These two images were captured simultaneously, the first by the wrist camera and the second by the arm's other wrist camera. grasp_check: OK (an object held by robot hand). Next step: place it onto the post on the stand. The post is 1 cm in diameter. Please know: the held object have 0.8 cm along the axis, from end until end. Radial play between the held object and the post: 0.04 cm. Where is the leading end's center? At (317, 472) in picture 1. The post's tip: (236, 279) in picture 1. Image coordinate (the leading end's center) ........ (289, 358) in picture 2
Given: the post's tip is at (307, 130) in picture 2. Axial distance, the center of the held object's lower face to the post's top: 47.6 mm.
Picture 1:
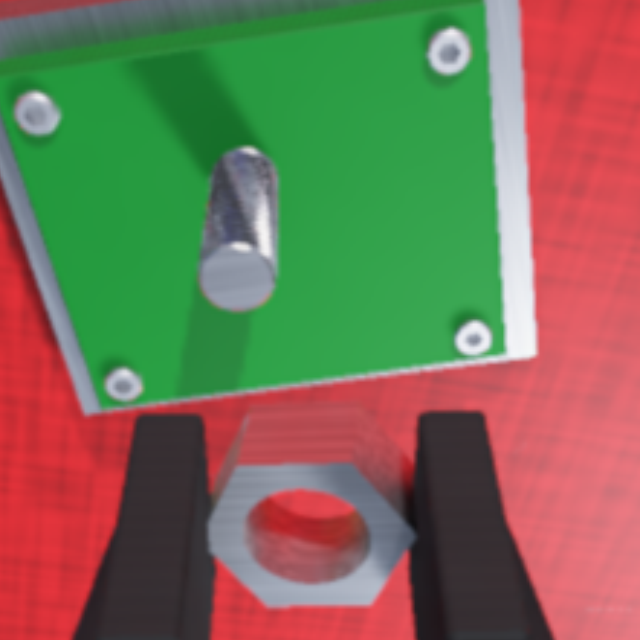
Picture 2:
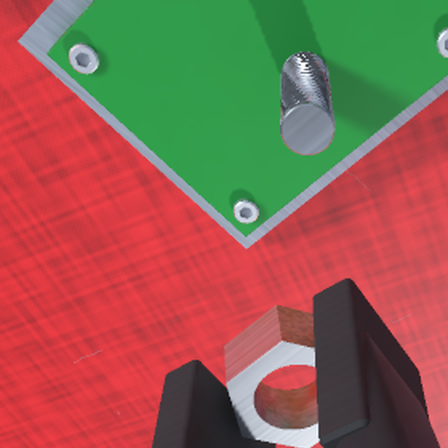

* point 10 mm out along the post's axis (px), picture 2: (309, 155)
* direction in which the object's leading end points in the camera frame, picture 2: [-0.12, -0.57, 0.81]
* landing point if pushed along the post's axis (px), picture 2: (288, 193)
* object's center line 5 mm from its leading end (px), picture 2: (292, 381)
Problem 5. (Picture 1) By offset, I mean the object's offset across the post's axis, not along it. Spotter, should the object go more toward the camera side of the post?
No
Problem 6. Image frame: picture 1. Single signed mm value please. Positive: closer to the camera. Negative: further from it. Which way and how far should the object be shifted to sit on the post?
-9
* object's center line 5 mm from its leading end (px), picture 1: (311, 510)
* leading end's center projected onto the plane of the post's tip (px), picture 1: (313, 218)
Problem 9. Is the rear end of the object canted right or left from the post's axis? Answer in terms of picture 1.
left
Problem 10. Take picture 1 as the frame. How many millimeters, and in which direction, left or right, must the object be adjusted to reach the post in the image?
9 mm, left
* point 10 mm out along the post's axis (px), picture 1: (232, 323)
